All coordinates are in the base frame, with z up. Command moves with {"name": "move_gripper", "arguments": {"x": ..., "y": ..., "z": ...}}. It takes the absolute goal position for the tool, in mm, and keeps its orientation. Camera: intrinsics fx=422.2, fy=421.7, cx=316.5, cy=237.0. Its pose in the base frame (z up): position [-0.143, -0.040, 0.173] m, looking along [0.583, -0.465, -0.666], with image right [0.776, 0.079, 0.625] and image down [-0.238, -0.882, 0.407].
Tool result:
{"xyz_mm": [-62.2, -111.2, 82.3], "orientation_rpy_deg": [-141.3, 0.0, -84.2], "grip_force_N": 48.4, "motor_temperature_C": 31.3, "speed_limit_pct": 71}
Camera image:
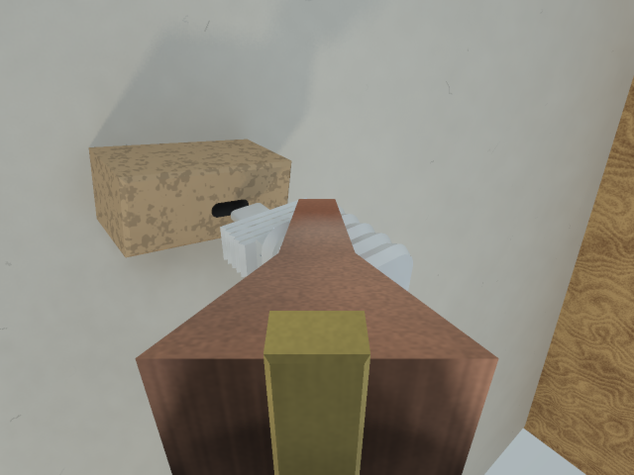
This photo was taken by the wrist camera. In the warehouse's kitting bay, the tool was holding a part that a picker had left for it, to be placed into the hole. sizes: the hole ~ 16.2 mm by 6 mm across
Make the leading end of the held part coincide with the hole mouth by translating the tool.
{"name": "move_gripper", "arguments": {"x": -66.6, "y": -110.9, "z": 78.0}}
